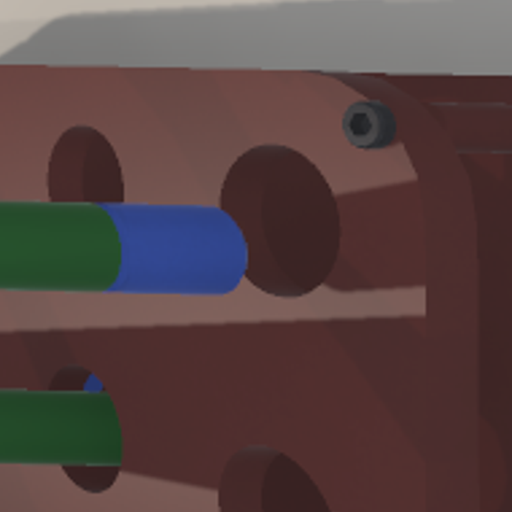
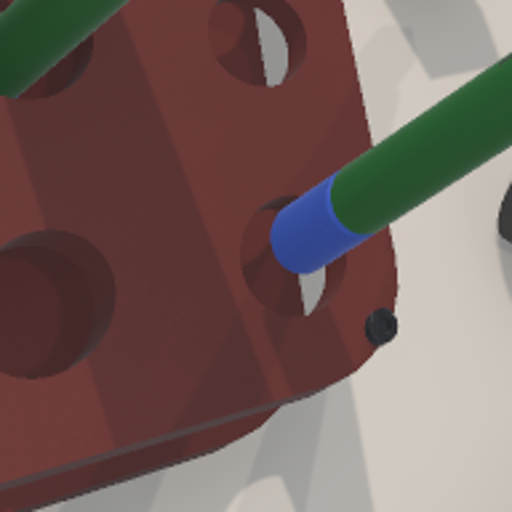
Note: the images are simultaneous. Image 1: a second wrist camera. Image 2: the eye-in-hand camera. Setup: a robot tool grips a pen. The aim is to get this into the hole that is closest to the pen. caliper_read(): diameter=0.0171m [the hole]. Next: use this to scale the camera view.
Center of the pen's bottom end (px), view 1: [220, 250]
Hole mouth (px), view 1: [275, 220]
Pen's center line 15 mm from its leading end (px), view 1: [89, 247]
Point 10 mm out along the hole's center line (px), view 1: [188, 217]
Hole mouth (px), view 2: [295, 254]
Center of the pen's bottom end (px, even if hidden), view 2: [298, 240]
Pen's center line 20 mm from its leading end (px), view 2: [387, 181]
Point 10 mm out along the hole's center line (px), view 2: [336, 226]
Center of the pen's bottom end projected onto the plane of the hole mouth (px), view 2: [272, 257]
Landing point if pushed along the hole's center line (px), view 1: [275, 251]
